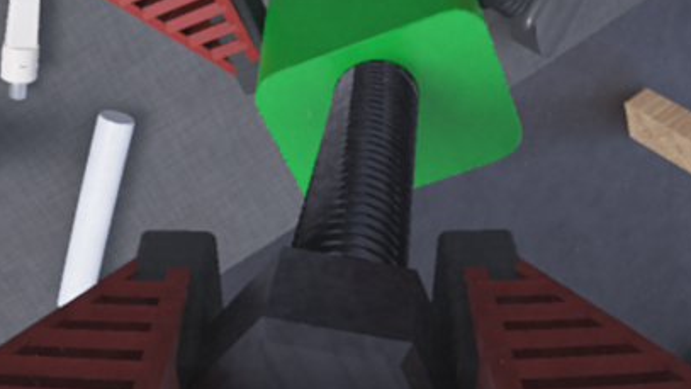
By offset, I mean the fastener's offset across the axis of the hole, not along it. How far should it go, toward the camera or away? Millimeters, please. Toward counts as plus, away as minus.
-1.9 mm
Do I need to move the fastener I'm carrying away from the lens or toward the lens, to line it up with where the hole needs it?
I need to move it away from the lens.
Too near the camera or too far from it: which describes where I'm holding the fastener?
Too near the camera.
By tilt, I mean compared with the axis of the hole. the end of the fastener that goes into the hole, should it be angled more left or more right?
left
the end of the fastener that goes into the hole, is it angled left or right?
right
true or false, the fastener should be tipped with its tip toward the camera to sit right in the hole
true
